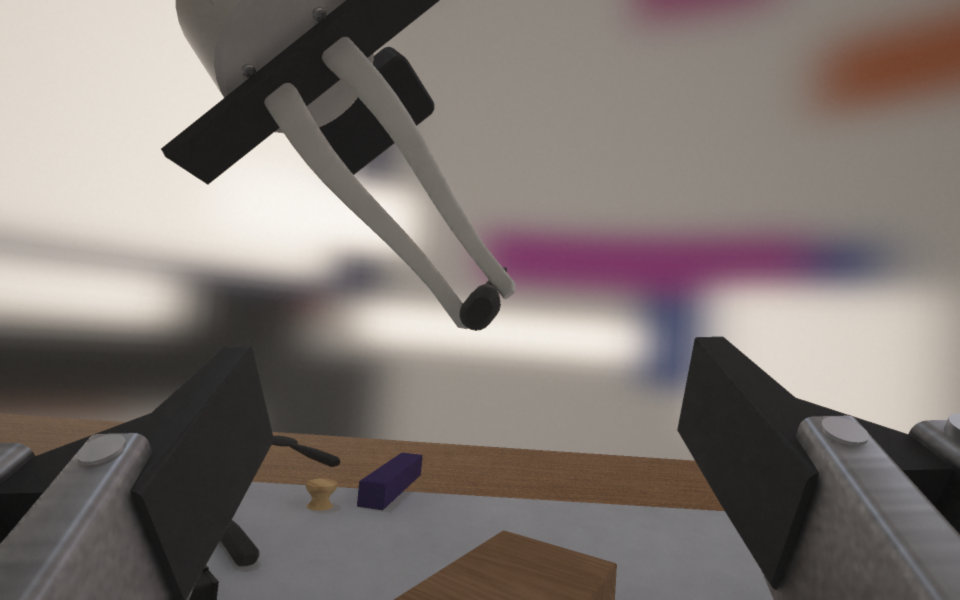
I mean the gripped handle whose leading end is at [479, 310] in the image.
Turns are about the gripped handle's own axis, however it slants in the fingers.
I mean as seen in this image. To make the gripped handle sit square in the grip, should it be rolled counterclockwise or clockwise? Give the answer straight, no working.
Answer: Clockwise

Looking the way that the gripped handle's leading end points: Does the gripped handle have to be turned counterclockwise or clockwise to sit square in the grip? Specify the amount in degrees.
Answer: Counterclockwise, 14.0°
